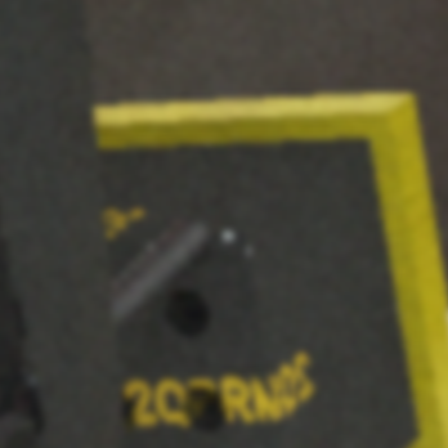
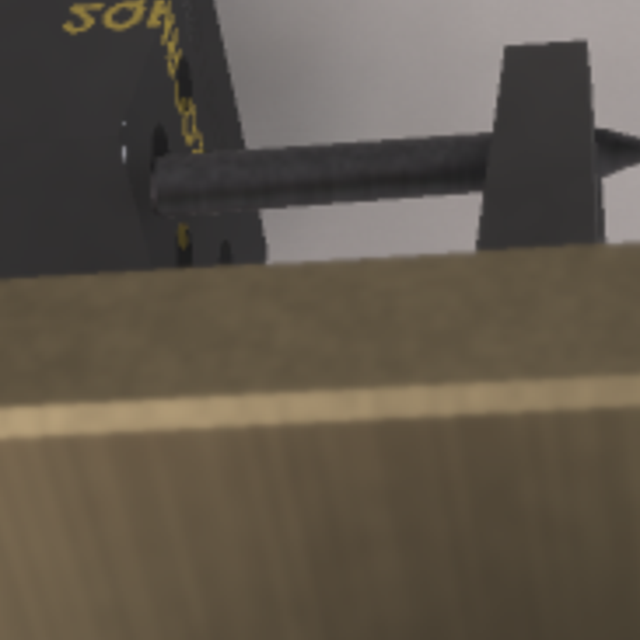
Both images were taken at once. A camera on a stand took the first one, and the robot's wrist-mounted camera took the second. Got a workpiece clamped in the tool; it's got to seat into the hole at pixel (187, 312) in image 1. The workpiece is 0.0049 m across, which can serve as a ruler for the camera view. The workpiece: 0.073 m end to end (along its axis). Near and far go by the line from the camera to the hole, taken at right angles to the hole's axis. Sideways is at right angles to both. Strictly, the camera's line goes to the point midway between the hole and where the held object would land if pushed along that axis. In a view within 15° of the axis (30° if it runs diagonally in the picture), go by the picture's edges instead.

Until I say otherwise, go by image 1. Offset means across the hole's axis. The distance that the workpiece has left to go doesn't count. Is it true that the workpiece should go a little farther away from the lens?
Yes
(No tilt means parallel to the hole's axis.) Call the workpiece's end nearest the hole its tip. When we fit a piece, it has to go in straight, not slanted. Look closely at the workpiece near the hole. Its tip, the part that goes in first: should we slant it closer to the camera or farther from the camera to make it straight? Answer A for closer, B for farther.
B
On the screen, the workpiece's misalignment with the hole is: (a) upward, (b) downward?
(a) upward
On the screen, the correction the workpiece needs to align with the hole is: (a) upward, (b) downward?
(b) downward
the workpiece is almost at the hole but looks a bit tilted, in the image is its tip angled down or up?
its tip is angled up.
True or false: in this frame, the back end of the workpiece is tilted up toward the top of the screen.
False
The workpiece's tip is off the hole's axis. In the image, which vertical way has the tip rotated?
Up
